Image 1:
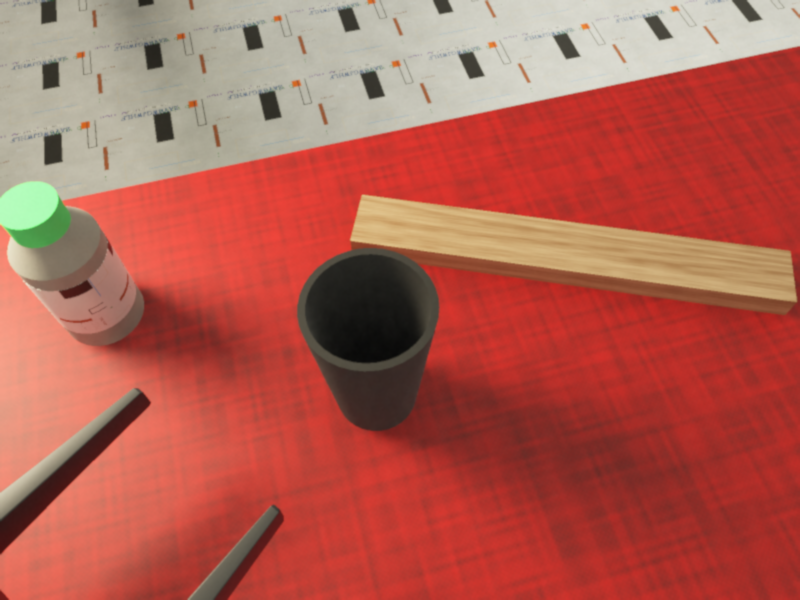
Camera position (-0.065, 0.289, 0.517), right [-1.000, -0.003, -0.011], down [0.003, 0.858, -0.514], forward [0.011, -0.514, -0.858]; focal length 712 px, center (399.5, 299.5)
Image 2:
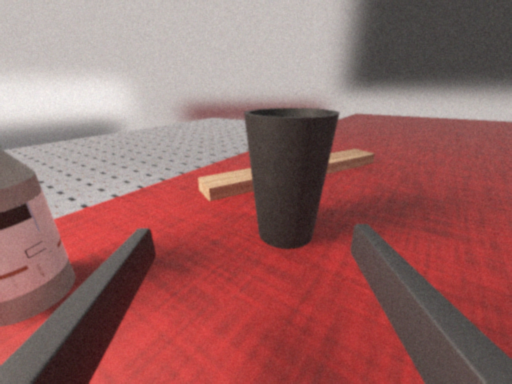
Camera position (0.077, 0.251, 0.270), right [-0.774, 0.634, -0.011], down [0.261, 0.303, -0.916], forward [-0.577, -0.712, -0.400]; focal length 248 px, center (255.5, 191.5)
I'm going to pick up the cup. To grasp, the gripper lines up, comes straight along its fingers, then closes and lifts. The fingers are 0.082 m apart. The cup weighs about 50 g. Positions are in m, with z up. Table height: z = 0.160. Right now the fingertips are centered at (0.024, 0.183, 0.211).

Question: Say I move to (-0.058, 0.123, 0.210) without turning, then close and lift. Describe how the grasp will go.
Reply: It's held firmly, and lifts cleanly.
